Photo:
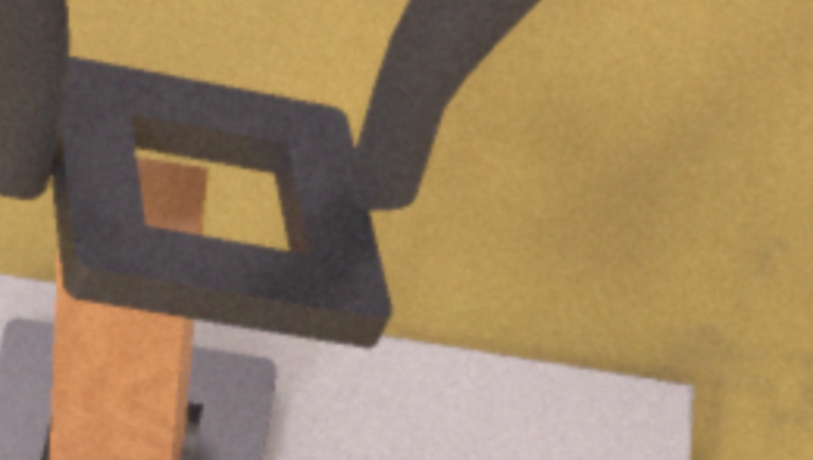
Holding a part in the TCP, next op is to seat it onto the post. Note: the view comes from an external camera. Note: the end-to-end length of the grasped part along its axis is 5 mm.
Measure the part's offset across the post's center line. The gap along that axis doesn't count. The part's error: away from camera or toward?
Toward the camera.

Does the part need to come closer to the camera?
No.

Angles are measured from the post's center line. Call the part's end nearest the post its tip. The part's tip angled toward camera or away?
toward

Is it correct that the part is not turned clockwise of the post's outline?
Yes

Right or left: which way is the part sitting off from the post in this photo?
right

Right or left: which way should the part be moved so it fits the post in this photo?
left

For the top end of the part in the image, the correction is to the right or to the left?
left

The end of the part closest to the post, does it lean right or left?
It leans left.
